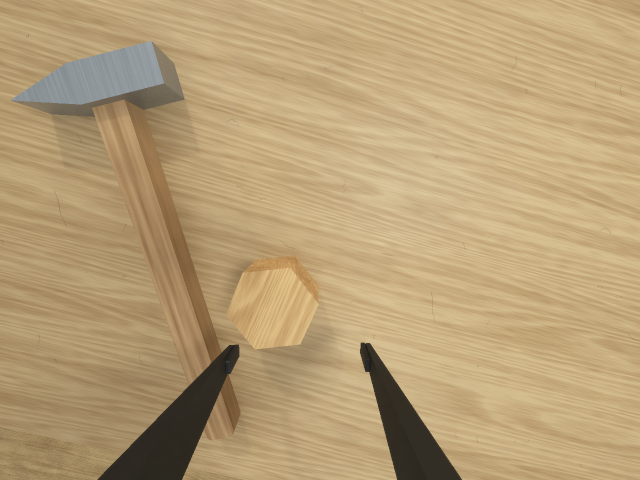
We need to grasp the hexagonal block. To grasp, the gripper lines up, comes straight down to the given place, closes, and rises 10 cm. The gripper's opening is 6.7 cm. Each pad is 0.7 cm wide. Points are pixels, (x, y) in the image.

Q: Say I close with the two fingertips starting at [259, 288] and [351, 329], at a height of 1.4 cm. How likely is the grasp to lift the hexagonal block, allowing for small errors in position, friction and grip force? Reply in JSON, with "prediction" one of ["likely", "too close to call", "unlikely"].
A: {"prediction": "unlikely"}
